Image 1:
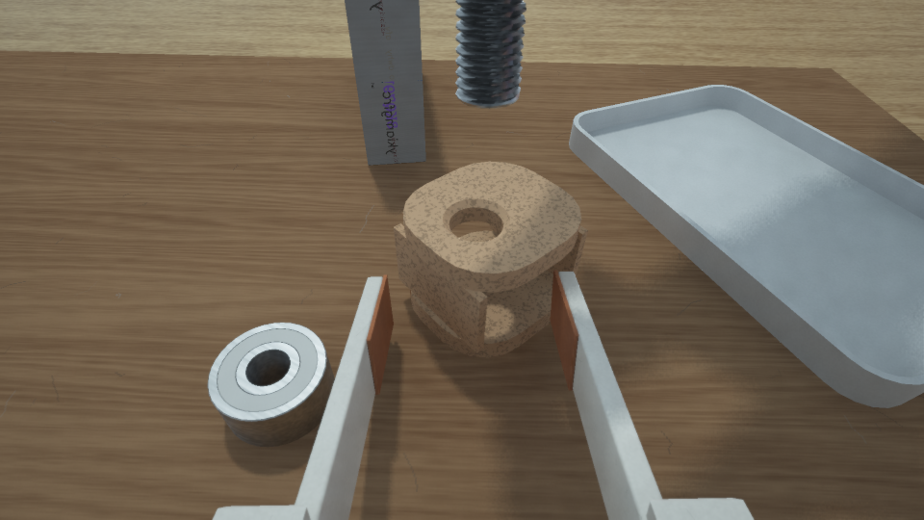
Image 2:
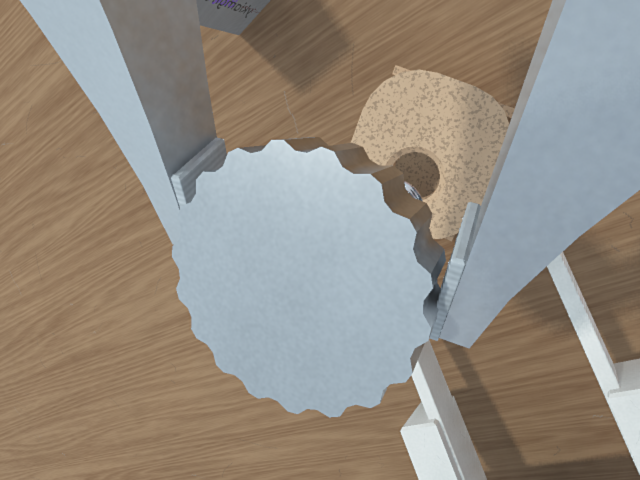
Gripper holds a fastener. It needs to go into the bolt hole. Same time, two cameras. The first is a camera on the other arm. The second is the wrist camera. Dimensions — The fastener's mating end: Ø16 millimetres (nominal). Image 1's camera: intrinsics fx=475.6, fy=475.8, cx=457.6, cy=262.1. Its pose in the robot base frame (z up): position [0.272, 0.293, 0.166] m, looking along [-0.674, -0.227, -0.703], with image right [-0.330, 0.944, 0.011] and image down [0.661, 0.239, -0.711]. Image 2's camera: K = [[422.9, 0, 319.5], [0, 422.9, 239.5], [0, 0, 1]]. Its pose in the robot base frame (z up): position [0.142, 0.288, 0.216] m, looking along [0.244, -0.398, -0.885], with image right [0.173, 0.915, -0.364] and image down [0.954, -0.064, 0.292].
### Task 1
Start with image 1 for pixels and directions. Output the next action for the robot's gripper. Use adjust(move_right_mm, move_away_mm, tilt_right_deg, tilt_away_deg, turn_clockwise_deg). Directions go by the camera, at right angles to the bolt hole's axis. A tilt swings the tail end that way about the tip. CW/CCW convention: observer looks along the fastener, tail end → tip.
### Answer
adjust(-1.3, 1.8, 1, -3, 0)
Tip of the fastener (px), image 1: [487, 96]
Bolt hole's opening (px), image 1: [476, 219]
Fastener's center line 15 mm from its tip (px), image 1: [490, 31]
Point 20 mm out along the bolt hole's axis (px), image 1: [479, 163]
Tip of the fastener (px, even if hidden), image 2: [393, 208]
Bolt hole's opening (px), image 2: [413, 178]
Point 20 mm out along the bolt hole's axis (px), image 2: [401, 189]
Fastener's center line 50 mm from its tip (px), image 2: [309, 270]
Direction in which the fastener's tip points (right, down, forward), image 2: [0.40, -0.25, 0.88]
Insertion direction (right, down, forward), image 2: [0.36, -0.29, 0.88]
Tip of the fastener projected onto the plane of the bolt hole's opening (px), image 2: [419, 181]
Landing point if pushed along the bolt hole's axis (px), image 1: [480, 223]
